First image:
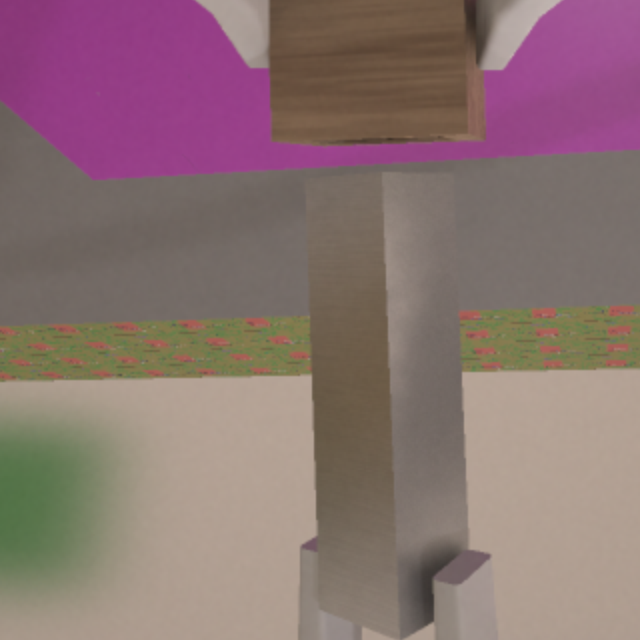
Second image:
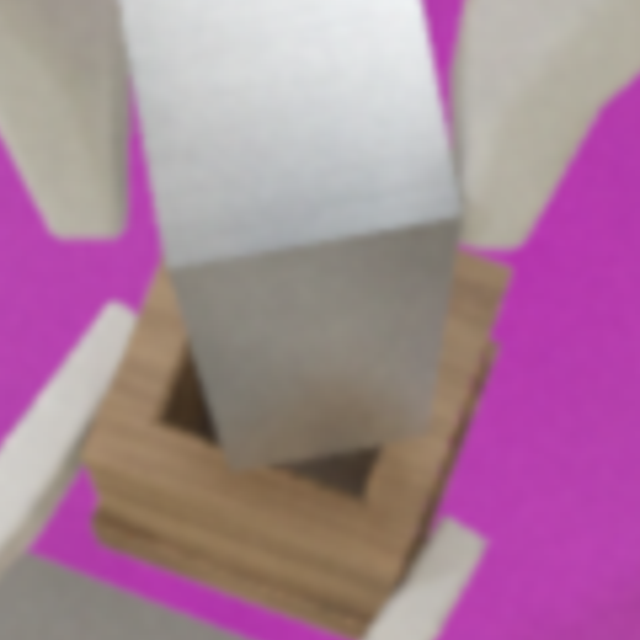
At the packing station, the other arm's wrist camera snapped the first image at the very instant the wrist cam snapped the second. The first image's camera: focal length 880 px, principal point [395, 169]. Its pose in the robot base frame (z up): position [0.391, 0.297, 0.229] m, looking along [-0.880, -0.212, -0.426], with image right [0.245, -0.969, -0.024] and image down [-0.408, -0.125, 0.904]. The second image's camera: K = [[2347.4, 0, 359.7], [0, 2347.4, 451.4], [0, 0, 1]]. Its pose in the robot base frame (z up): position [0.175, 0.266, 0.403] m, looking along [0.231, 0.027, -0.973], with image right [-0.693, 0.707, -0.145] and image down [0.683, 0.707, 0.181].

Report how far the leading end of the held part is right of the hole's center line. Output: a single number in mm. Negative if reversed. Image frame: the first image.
-1.9

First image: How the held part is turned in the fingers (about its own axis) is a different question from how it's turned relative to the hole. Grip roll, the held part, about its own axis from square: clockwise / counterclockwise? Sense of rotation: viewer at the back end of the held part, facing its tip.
Counterclockwise

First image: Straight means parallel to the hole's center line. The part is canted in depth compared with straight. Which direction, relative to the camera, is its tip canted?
Away from the camera

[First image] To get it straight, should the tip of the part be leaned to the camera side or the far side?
Lean it 3° to the camera side.

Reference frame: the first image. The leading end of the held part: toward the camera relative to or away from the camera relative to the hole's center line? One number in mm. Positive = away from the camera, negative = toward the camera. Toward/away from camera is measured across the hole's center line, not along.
-0.8

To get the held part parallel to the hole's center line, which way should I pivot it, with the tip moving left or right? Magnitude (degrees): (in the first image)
0°

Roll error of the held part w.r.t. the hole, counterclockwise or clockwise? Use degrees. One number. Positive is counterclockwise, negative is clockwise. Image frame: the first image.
31

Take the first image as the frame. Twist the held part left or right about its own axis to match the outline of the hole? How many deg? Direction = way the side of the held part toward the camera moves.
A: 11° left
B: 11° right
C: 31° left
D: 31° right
D
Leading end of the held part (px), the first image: [379, 176]
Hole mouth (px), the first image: [387, 141]
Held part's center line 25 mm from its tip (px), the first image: [384, 298]
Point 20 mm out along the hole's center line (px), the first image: [390, 237]
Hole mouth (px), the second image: [299, 360]
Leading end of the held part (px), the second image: [310, 358]
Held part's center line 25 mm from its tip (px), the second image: [306, 303]
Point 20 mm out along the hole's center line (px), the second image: [301, 311]
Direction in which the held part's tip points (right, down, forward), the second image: [0.00, 0.18, 0.98]
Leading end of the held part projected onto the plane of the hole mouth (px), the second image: [310, 375]
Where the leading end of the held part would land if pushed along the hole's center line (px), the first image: [378, 141]

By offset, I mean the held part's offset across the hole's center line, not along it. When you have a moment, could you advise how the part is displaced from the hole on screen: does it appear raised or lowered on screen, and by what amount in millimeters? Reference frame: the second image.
Lowered, 1.7 mm

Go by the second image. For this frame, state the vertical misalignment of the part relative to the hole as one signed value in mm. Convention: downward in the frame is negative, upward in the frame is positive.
-1.7 mm

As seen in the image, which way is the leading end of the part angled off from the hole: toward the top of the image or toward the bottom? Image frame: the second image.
top
